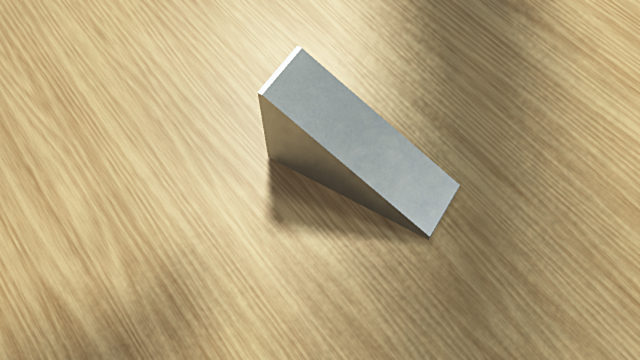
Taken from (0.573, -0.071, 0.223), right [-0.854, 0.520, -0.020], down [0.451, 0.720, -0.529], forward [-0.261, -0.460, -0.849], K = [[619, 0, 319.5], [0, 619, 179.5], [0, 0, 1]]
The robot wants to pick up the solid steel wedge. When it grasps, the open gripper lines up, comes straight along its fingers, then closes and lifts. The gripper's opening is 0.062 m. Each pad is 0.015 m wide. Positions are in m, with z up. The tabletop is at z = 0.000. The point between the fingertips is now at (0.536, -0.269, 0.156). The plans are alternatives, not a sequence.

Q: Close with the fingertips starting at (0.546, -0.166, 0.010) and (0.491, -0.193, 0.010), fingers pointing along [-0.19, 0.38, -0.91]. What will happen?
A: A finger hits the solid steel wedge on the way in.

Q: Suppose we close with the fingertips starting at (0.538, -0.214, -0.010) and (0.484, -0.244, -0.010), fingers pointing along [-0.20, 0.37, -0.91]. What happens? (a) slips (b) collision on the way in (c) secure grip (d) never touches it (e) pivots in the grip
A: b

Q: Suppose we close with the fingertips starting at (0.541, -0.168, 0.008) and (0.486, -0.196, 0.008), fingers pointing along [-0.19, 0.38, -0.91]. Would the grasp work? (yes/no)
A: no

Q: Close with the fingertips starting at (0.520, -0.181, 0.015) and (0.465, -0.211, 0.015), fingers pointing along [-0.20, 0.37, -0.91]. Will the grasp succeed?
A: Yes

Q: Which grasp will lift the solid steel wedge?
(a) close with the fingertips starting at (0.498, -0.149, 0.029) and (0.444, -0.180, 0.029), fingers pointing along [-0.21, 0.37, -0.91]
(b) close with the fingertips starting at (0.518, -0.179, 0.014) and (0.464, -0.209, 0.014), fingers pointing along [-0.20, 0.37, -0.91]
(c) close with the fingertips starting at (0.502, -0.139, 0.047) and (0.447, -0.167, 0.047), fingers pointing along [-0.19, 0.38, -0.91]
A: (b)
